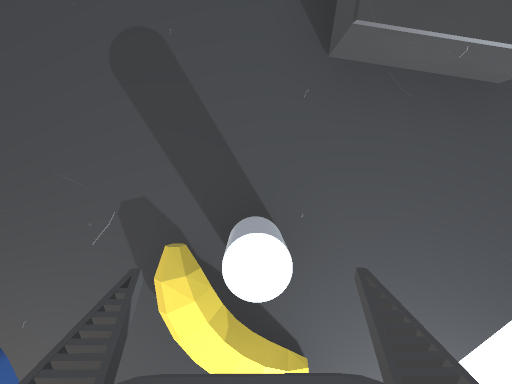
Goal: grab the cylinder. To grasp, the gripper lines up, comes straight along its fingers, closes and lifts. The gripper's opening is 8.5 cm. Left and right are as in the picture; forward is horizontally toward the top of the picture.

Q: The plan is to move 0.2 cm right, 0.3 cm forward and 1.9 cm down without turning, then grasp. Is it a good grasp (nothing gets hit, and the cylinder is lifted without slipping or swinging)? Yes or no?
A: No

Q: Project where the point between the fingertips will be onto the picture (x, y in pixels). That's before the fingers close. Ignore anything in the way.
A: (253, 254)

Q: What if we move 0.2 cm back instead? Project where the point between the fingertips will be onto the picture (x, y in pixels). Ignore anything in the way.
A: (249, 278)

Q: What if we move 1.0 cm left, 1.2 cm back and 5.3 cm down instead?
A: (231, 268)
